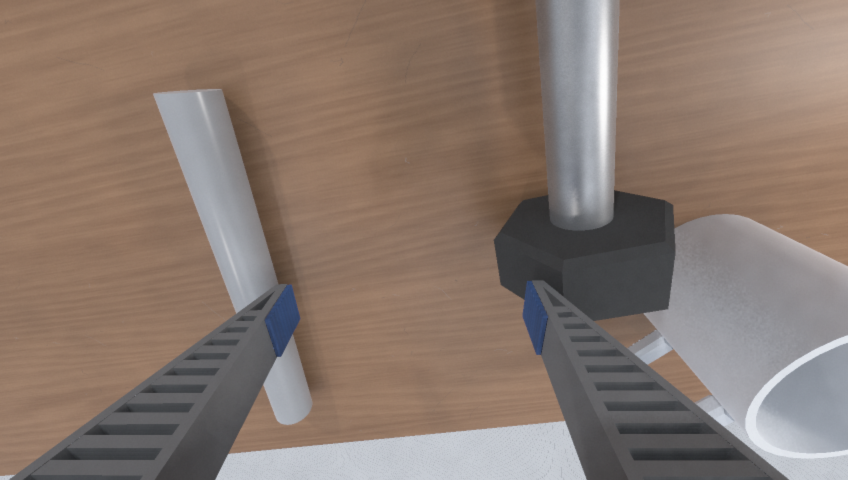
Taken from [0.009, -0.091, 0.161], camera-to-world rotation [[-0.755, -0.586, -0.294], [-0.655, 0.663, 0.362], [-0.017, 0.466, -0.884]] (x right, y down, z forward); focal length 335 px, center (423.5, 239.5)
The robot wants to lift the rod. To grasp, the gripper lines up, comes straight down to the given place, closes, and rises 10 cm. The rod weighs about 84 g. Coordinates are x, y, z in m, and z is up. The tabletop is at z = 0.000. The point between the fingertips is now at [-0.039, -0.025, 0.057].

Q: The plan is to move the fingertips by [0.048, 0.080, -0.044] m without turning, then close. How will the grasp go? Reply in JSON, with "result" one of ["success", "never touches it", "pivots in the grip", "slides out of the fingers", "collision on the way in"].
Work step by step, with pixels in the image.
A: Open fingertips: [175, 292] and [334, 289]
Their height above the table: 0.013 m
Way in: clear.
The fingers overlap it by 0.012 m from their tips.
Width at the pads: 0.023 m
Once gripped, the pads press on it about 5° from head-on.
Weight: about 84 g
Center of mass: [254, 289], 0.001 m horizontally from the middle of where it's gripped
The pads can hold that.
Answer: {"result": "success"}

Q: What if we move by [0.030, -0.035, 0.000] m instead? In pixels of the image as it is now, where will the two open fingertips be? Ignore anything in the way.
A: [273, 190] and [545, 183]

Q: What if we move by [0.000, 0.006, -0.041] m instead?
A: [318, 258] and [494, 255]

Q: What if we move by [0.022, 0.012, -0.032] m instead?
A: [266, 249] and [455, 245]

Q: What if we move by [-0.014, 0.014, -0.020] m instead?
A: [322, 307] and [511, 305]

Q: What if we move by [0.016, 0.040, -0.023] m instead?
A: [242, 303] and [426, 300]

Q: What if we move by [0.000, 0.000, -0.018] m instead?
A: [310, 276] and [514, 273]

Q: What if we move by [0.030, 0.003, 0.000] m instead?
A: [221, 263] and [462, 259]
